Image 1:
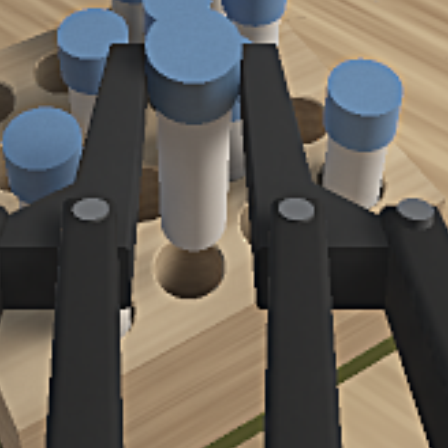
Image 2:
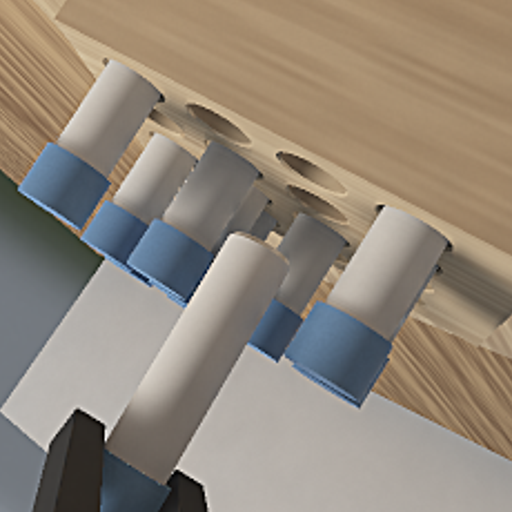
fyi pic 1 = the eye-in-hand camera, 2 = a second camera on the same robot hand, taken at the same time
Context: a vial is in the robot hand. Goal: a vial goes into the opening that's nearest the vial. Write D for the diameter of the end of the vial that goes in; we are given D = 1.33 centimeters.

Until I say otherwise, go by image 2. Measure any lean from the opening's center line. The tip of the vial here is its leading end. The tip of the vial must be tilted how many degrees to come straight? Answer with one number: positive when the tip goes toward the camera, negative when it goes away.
+6°
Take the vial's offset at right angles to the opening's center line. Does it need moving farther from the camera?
Yes.
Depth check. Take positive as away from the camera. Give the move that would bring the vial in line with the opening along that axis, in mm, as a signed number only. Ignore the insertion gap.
+2
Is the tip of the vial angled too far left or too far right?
Too far left
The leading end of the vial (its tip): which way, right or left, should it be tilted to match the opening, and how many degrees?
Right, 2°
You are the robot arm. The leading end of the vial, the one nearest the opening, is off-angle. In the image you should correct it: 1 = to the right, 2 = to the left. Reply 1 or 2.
1
